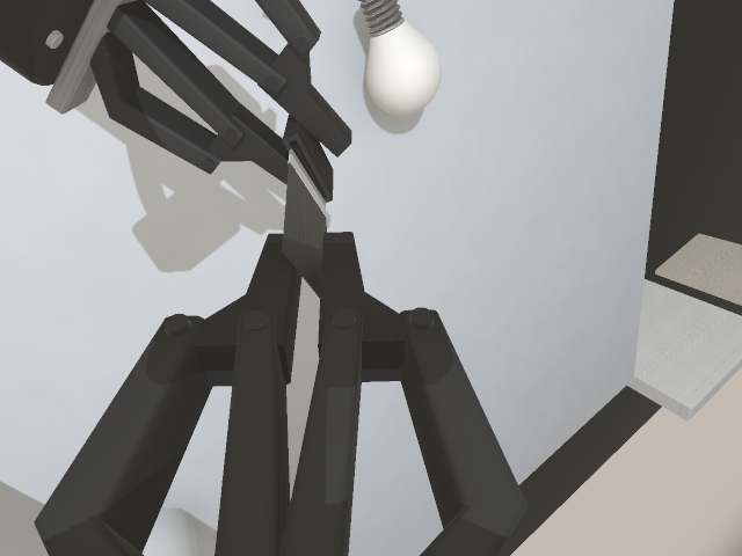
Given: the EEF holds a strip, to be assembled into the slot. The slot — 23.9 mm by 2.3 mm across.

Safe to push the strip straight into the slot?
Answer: No. Tilt the strip's tail end 3° left, pivoting on its tip. Turn it 3° clockwise, as seen from its tail end. Then slide it straight in.

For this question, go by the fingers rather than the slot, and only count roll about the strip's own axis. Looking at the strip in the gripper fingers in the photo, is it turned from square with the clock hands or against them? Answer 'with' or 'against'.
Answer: against

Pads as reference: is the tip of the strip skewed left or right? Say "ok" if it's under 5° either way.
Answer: ok
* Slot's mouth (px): [308, 171]
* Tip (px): [308, 177]
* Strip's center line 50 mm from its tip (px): [308, 269]
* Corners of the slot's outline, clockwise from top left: [289, 143], [295, 140], [326, 198], [320, 200]
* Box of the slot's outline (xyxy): [289, 140, 326, 200]
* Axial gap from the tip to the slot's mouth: 3.7 mm
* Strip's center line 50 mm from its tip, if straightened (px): [296, 273]
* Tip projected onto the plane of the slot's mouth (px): [308, 172]
